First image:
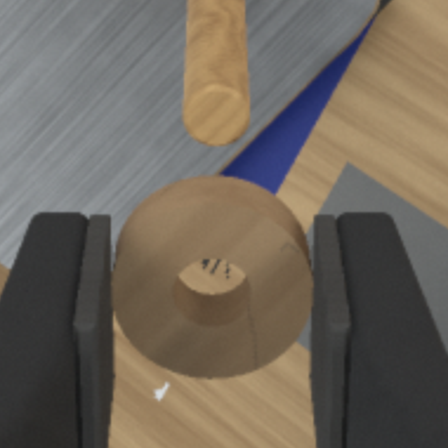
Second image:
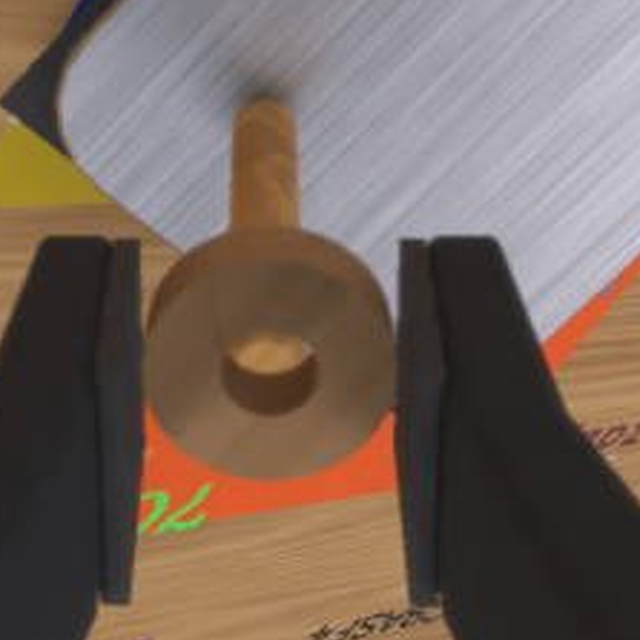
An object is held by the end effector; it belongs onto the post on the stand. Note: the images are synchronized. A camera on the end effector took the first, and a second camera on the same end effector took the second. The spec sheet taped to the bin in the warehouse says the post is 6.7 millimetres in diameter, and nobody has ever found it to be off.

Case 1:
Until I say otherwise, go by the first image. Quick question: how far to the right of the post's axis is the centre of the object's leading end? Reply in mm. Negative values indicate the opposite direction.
-0.4
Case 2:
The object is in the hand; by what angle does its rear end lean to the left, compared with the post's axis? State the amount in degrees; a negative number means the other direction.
0
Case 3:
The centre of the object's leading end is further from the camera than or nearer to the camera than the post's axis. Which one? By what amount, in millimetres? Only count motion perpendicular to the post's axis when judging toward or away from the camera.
10.1 mm further
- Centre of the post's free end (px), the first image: (216, 118)
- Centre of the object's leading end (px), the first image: (212, 261)
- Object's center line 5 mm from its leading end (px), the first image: (212, 288)
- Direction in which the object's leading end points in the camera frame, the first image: [0.00, -0.38, 0.93]
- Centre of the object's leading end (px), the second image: (269, 332)
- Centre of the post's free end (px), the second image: (264, 372)
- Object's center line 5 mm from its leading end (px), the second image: (269, 368)
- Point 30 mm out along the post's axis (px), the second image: (264, 610)
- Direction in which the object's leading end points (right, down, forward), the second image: [0.00, -0.38, 0.92]
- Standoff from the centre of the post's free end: 10.5 mm
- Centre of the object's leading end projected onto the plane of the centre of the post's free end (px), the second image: (269, 263)
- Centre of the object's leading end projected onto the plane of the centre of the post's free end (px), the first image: (212, 209)
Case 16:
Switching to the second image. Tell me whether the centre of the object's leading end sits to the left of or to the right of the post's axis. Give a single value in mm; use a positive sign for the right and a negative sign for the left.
0.4
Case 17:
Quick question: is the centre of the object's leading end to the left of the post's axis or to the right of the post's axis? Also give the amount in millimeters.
0.4 mm right
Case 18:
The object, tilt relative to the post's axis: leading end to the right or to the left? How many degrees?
0 degrees
